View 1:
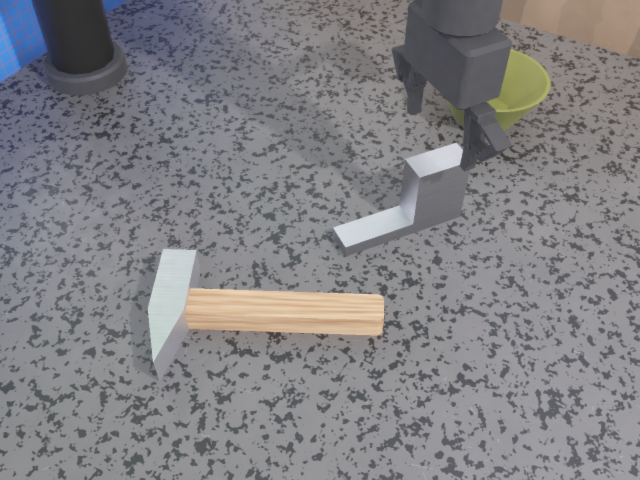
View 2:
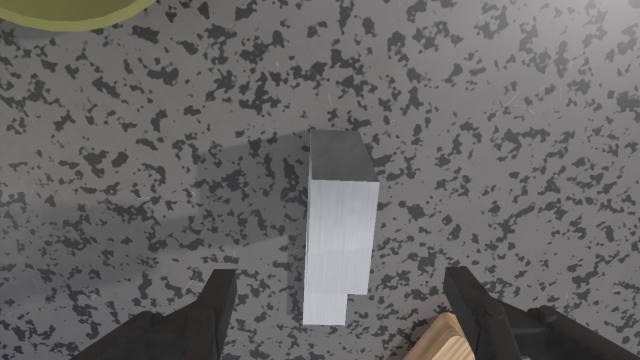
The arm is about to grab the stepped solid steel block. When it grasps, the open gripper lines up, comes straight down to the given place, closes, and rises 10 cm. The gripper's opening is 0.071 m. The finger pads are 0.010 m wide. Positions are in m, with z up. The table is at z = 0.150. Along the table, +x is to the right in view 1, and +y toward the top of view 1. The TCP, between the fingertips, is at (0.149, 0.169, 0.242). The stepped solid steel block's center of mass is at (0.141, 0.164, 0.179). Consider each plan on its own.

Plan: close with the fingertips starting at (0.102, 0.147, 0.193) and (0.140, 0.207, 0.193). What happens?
A finger catches its edge, and pushes it aside.

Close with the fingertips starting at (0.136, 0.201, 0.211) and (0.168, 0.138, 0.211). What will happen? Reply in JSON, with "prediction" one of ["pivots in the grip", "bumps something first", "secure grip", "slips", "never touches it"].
{"prediction": "secure grip"}

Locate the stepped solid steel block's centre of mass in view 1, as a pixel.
(421, 197)
